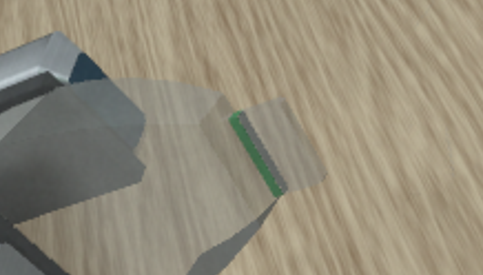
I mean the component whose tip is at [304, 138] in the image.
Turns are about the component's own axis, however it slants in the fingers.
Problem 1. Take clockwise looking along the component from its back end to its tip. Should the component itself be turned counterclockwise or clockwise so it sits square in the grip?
Clockwise
